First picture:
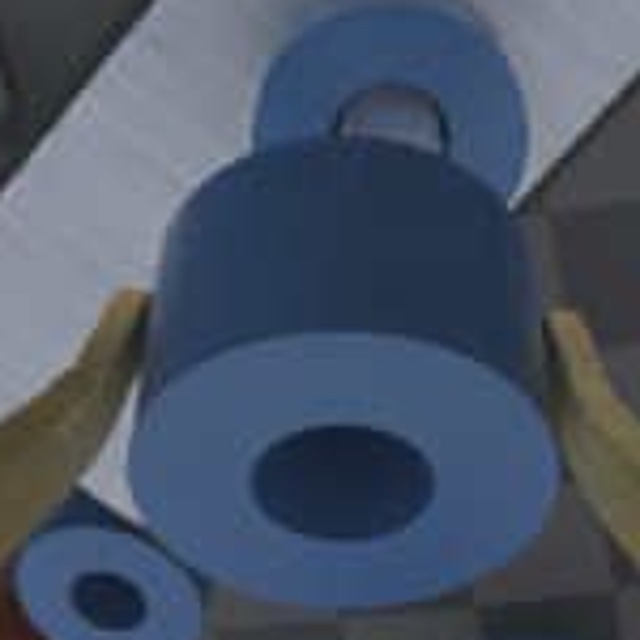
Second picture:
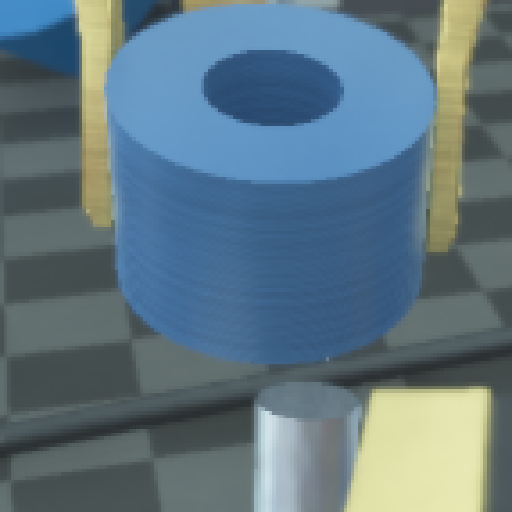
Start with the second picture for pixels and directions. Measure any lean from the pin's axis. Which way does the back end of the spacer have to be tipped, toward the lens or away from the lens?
Away from the lens

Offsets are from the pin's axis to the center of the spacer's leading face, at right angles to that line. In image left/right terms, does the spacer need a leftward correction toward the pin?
No

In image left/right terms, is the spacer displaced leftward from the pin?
Yes
